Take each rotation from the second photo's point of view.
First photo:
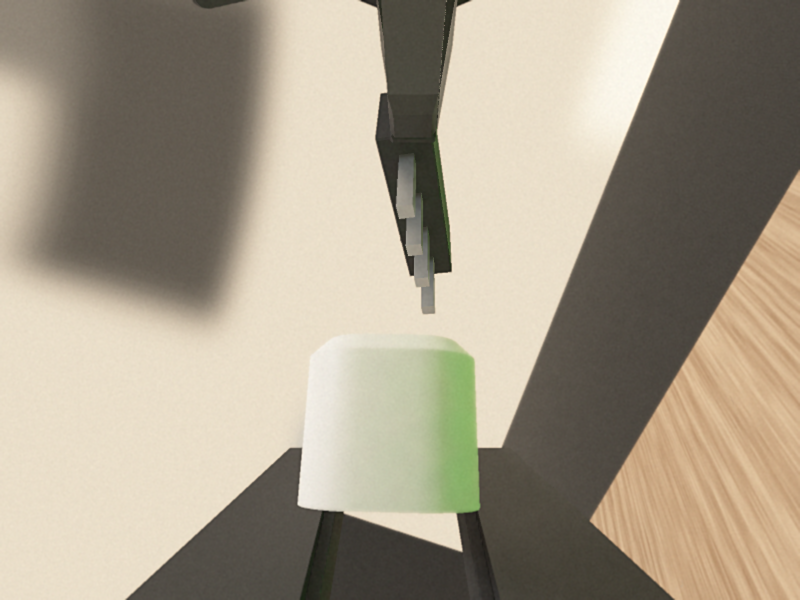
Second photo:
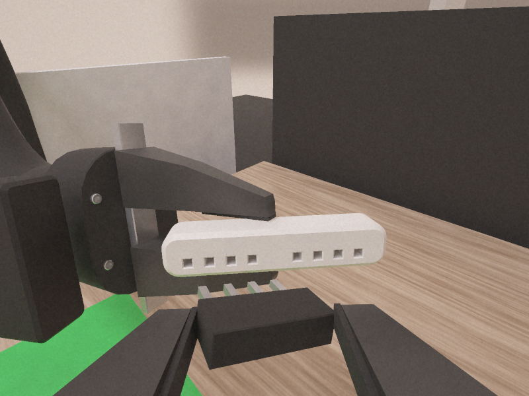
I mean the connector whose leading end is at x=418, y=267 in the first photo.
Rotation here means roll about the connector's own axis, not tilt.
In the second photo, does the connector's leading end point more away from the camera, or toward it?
Away
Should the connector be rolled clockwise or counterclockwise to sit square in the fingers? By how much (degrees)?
9 degrees counterclockwise
